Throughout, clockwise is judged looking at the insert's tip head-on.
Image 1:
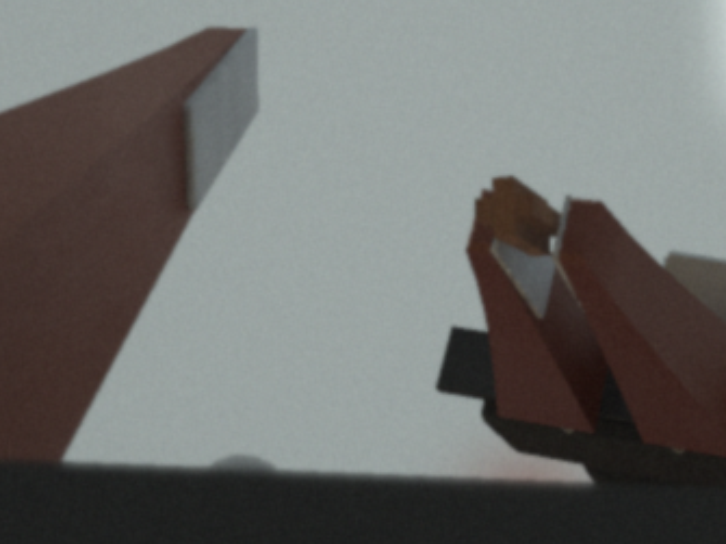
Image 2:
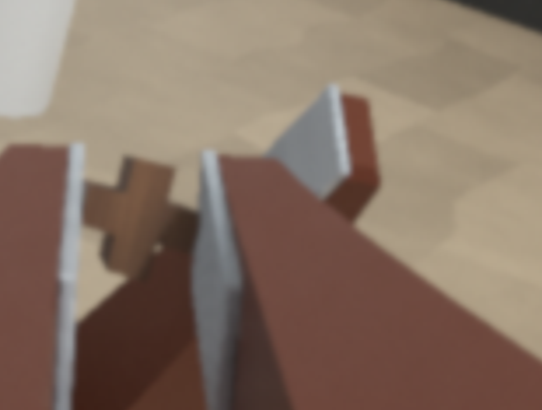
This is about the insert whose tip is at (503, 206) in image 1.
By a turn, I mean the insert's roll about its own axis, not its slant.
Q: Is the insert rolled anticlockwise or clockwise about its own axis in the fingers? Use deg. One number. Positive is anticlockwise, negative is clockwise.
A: 11

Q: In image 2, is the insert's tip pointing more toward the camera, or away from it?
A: Away
